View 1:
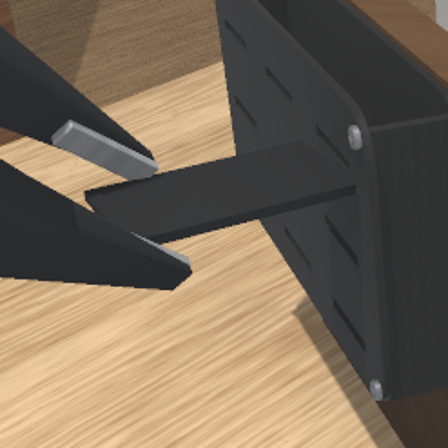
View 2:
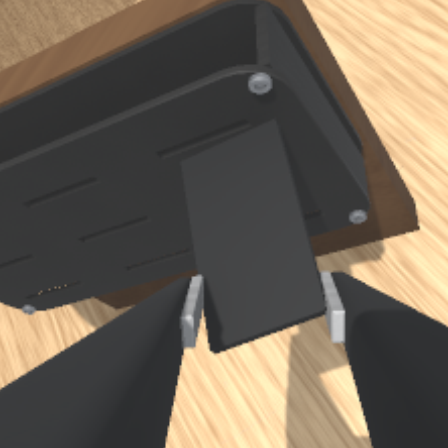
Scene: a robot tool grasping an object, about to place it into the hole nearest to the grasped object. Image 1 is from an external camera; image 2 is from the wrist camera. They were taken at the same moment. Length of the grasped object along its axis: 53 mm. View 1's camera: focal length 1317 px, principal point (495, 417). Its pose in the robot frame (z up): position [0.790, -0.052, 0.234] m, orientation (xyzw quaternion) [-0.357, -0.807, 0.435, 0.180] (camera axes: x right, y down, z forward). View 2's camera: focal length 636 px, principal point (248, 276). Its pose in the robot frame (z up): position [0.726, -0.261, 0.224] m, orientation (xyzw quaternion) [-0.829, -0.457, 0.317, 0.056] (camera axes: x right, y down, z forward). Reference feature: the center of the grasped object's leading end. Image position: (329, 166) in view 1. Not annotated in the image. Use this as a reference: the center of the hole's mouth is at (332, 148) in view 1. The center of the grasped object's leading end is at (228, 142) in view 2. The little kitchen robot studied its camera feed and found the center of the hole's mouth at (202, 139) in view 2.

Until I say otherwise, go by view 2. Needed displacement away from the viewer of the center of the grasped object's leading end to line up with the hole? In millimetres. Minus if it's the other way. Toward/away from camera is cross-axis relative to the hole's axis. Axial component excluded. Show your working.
View 2: tip at (228, 142), hole at (202, 139)
View 1: tip at (329, 166), hole at (332, 148)
Let g be the gap along the axis, d the offset away from view 2's camera, and s the offset to the right in view 2
s ≈ 6.7 mm
In view 2 it looks 0.6 mm out along the axis: 0.78 g + 0.62 d - 0.02 s = 0.6
In view 1 it looks 3.7 mm across the axis (down is positive): 0.59 d + 0.8 s = 3.7
Solving: g = 3.2 mm, d = -2.8 mm
Answer: 2.8
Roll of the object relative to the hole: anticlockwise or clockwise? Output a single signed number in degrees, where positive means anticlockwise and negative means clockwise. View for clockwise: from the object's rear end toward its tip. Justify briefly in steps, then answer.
Across its tip, its midline runs from (182, 163) to (276, 120)
Matched to the hole, that would run from (184, 165) to (275, 118)
So it's rolled about 4° clockwise
Answer: -4
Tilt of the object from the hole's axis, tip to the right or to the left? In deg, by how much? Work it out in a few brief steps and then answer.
Tip at (228, 142)
50 mm back along its center line: (265, 318)
If it were straight, that would be at (231, 330)
The difference has a component of 33.5 px to the right
At about 4.76 px/mm, that's 33.5 / 4.76 = 7.0 mm
Its rear end leans asin(7.0 / 50) = 8° that way, so its tip points to the left
Answer: 8° left
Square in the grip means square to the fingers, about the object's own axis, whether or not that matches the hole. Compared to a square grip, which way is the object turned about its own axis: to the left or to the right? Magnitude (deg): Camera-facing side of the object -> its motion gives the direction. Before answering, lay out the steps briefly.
Across its tip, its midline runs from (182, 163) to (276, 120)
Square in the fingers, that would run from (176, 150) to (280, 134)
So it's rolled about 22° to the left
Answer: 22° left
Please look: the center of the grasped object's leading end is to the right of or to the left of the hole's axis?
Right
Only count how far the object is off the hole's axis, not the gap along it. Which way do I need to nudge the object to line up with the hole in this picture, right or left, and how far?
Left, 6.7 mm
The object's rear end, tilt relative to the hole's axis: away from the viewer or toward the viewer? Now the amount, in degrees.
6° toward
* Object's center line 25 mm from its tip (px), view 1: (228, 190)
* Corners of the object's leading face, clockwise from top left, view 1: (303, 139), (355, 184), (356, 194), (304, 149)
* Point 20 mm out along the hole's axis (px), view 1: (249, 163)
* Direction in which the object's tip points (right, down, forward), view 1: [0.84, -0.31, 0.45]
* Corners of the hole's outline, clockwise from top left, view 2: (155, 152), (245, 118), (251, 125), (162, 159)
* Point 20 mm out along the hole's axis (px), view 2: (201, 206)
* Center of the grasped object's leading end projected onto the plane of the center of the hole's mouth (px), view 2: (228, 132)
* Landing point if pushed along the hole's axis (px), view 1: (341, 164)
